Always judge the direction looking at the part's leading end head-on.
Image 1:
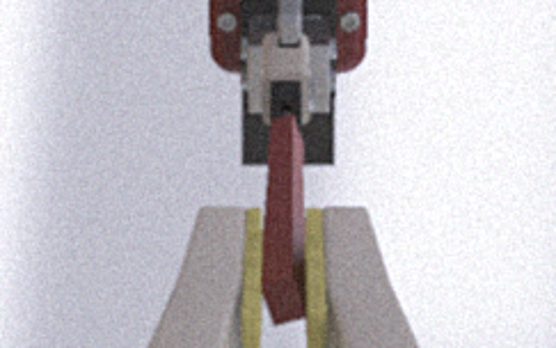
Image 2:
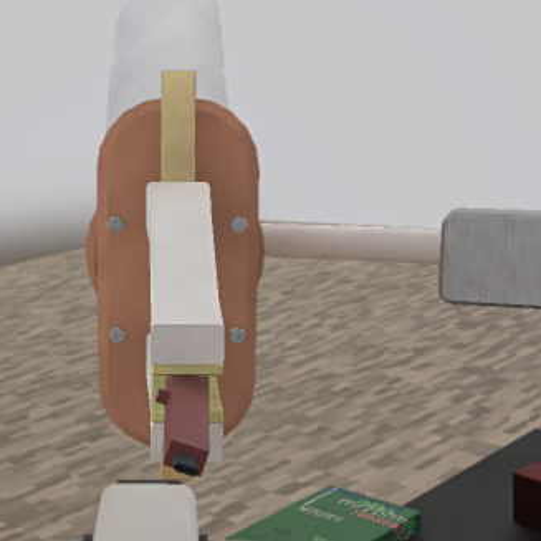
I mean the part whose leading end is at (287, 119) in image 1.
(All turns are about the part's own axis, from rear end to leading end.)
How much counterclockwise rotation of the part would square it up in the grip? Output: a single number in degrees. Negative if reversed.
18
